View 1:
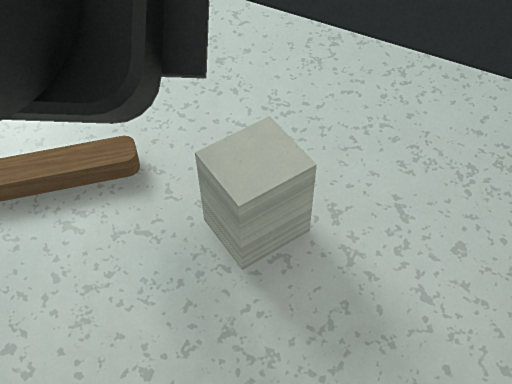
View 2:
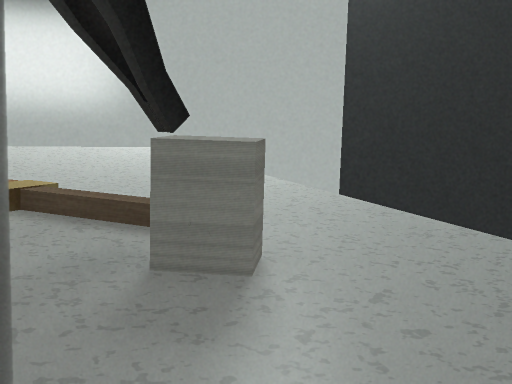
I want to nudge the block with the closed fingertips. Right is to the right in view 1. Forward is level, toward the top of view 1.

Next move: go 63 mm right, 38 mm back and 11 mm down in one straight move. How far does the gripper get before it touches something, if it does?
About 49 mm
